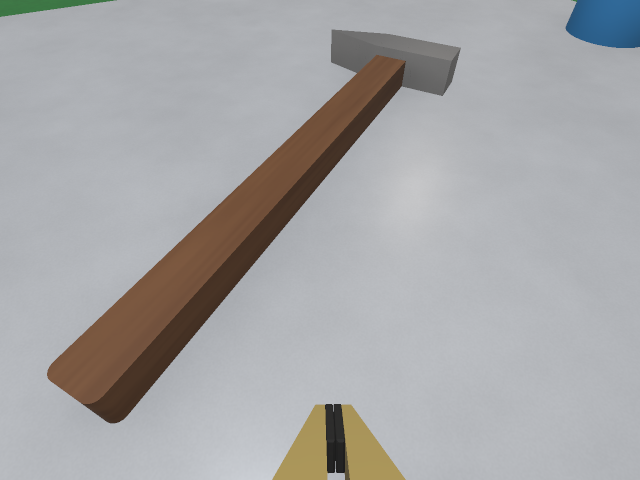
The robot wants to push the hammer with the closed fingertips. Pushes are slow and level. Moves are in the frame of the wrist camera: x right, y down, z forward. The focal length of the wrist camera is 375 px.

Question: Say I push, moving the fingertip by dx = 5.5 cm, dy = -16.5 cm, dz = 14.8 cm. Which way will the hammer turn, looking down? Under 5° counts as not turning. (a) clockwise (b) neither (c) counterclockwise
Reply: c
